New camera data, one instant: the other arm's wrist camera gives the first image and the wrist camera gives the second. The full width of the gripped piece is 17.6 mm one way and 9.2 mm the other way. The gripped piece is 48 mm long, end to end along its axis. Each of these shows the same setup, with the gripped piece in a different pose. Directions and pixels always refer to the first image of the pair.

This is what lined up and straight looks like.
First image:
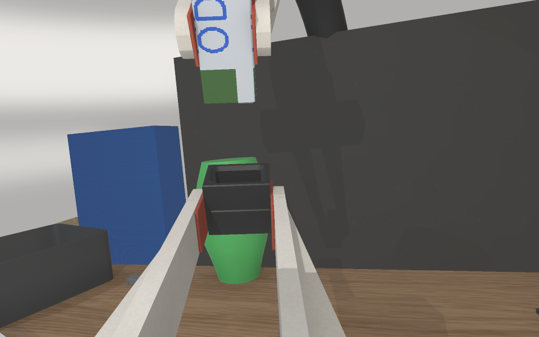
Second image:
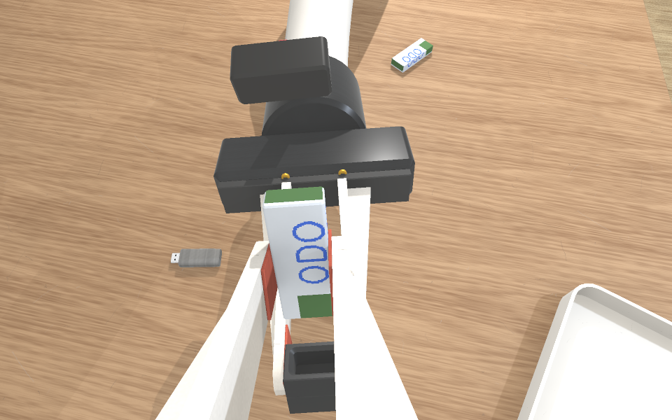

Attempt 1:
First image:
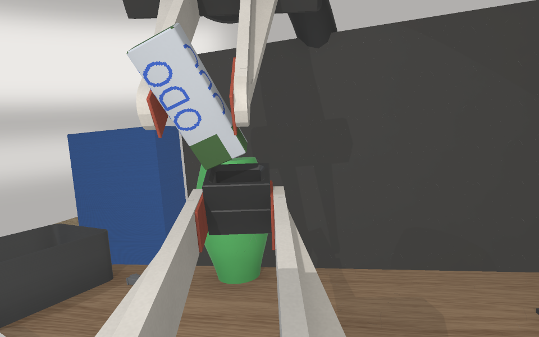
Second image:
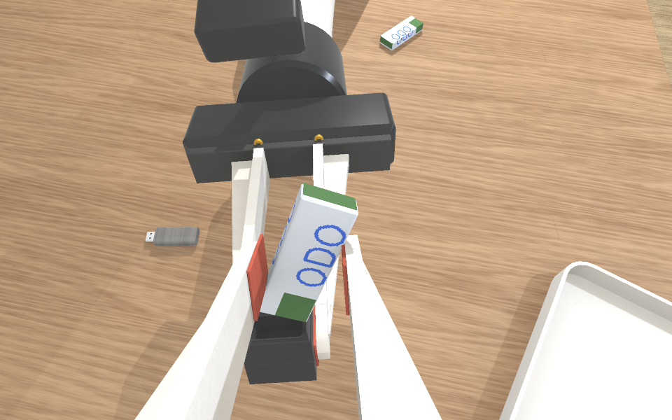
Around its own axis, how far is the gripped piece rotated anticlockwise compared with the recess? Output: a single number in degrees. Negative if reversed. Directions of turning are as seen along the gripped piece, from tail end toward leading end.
0
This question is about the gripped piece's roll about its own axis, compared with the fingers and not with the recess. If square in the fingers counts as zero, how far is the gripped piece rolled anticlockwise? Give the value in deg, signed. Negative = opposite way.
1
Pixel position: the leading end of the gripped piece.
(227, 156)
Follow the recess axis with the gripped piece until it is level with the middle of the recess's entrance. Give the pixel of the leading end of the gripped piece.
(228, 174)

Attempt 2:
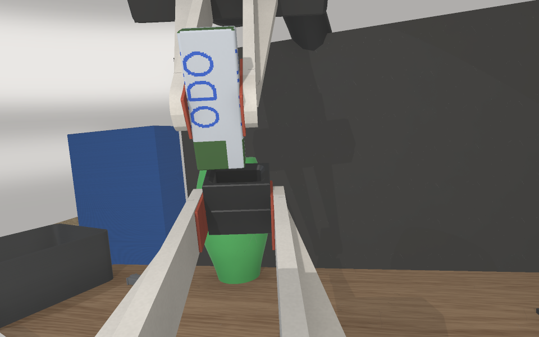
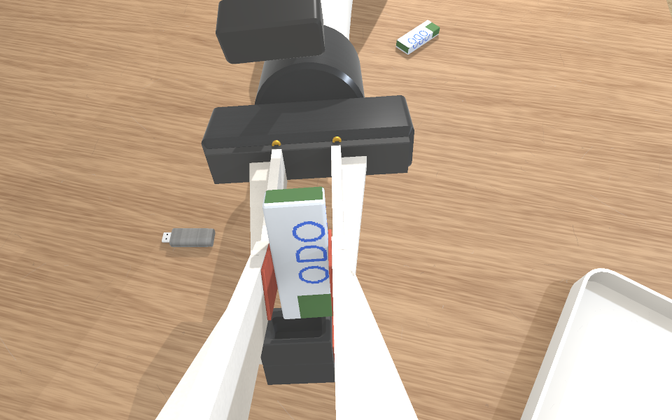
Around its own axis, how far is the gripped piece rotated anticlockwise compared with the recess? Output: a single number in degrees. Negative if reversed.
2
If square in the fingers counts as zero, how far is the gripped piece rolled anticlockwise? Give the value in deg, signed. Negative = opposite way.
0
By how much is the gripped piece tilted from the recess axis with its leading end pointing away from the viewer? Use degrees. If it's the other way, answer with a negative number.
-1
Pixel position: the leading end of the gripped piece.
(222, 164)
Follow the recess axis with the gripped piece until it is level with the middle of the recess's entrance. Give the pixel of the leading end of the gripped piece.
(223, 176)
